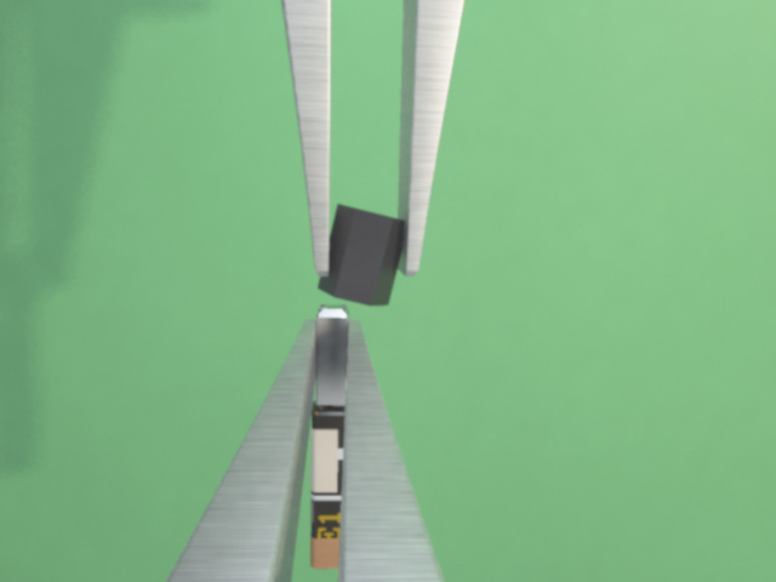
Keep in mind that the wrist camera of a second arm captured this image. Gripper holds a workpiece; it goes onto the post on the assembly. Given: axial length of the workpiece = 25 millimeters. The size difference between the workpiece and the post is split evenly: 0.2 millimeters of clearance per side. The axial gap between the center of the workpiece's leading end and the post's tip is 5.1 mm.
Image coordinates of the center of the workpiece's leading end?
(352, 297)
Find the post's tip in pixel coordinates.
(333, 306)
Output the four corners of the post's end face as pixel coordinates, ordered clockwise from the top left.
(320, 303), (346, 304), (345, 310), (319, 309)
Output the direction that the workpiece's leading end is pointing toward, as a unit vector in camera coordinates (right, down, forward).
[-0.24, 0.96, 0.11]
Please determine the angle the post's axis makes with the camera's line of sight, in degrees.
77
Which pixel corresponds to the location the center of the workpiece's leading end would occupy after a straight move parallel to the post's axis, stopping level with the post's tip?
(352, 314)
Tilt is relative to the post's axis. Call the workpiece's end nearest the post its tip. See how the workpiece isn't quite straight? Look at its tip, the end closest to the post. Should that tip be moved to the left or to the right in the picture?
Right
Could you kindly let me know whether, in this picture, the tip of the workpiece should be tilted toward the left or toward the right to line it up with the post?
The tip should be tilted toward the right.
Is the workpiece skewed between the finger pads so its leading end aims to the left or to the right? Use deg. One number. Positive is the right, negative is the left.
-13
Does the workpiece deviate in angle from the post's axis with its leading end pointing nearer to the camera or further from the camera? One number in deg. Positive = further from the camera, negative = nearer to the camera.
-4
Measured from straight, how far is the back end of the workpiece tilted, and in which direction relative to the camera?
4°, away from the camera
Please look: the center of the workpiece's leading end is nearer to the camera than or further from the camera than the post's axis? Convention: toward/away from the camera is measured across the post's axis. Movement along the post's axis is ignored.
nearer
